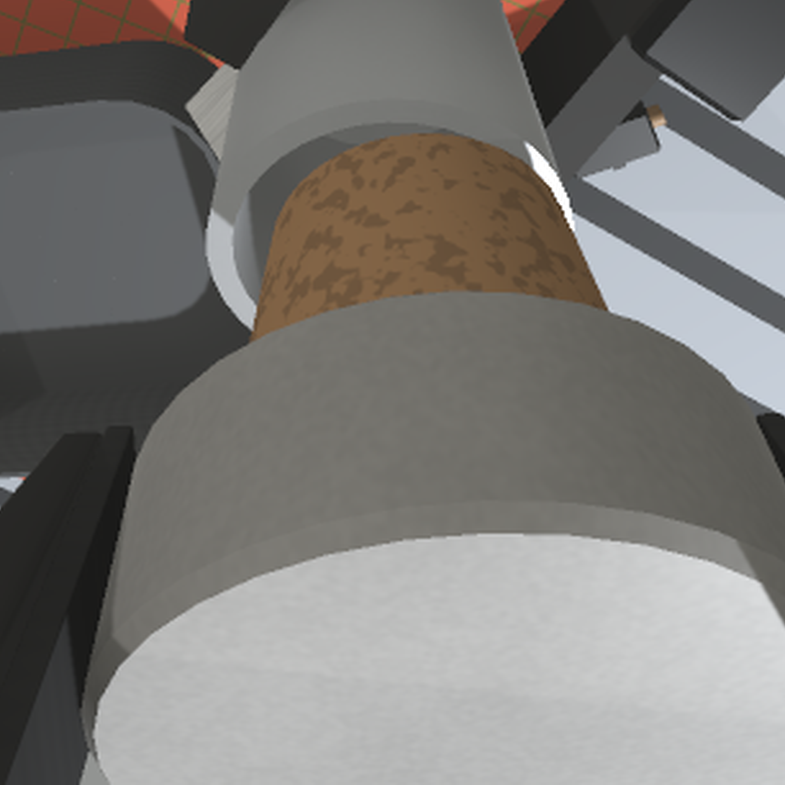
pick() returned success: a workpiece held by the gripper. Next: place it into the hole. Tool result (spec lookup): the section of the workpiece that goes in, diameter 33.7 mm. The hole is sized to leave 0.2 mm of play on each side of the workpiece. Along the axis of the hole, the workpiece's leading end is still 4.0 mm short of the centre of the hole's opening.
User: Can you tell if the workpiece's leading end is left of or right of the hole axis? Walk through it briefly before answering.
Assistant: Leading end at (419, 253), hole at (389, 250)
Gap along the axis ≈ 4.0 mm
Pushed straight in, it lands at (416, 226)
Its miss has a component of 29.1 px right
Scale that way ≈ 9.28 px/mm
Offset = 29.1 / 9.28 = 3.1 mm
Final answer: right
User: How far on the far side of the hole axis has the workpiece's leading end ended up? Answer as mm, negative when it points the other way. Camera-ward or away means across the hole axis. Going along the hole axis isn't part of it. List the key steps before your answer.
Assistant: Leading end at (419, 253), hole at (389, 250)
Gap along the axis ≈ 4.0 mm
Pushed straight in, it lands at (416, 226)
Its miss has a component of 22.0 px towards the camera
Scale that way ≈ 6.98 px/mm
Offset = 22.0 / 6.98 = 3.2 mm
Final answer: -3.2
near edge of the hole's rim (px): (377, 123)
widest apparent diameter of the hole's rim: 314 px
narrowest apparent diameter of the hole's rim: 234 px
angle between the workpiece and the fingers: 17°
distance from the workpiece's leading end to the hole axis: 4.5 mm
